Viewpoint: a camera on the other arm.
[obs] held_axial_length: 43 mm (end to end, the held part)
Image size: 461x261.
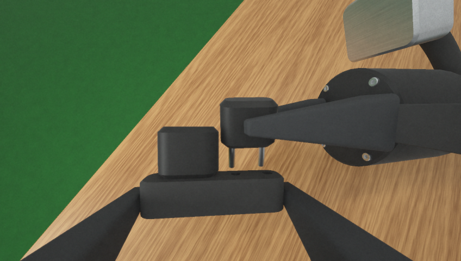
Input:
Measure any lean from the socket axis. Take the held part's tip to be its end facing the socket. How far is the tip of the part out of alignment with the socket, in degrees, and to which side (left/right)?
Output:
1.7 degrees, left

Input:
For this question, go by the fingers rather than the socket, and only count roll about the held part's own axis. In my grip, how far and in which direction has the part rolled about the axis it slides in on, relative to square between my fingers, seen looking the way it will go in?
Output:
7.6° clockwise

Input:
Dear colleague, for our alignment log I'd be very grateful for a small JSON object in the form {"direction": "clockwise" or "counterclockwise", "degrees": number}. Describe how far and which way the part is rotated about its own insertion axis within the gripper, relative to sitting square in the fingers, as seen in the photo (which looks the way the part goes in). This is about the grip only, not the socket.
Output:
{"direction": "clockwise", "degrees": 7.6}

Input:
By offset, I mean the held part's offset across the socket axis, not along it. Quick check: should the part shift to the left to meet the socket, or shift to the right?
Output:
It should shift to the right.

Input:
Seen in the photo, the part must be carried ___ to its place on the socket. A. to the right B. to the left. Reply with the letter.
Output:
A

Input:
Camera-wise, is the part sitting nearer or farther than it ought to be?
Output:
farther

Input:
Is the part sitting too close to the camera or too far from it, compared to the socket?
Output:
Too far

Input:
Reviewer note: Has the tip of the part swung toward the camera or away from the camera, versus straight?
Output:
The tip has swung 17.4° away from the camera.
